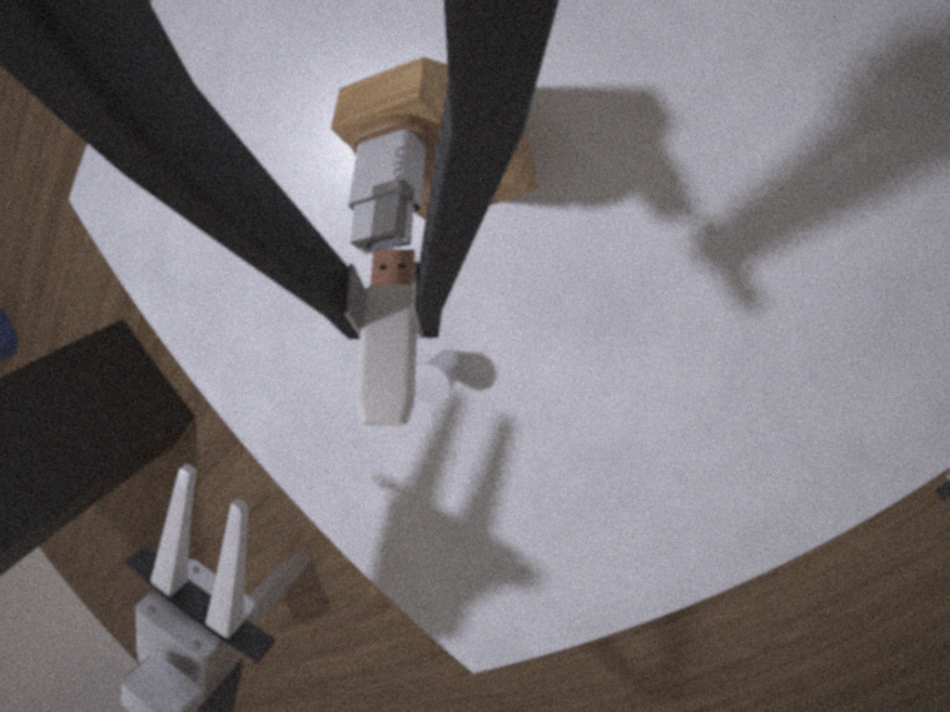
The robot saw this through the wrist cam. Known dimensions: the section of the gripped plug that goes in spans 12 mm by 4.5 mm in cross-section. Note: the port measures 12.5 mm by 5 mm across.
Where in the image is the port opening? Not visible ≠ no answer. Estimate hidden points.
x=380, y=243
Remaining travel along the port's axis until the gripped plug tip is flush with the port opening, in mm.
6 mm
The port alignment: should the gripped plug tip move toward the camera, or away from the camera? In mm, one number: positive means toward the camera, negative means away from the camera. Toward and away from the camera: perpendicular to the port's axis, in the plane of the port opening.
-7
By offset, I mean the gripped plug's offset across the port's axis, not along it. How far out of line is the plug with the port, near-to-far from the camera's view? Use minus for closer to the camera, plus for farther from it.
-7 mm
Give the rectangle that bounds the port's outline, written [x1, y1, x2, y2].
[358, 235, 402, 250]
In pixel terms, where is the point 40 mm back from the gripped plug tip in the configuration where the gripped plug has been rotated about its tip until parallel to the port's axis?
x=384, y=390
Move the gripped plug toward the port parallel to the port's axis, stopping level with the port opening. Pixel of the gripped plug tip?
x=396, y=233
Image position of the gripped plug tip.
x=394, y=252
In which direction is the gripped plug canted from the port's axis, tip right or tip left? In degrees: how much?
left, 0.6 deg
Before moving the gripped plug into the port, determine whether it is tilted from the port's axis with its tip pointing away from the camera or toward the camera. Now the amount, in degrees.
away, 1.2 deg
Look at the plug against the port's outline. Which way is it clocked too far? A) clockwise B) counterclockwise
A
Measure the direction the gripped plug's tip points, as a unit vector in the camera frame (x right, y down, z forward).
[0.01, -0.96, 0.30]
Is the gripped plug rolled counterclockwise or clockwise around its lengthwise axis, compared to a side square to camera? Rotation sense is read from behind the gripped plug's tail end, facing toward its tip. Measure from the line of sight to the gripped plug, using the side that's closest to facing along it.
counterclockwise
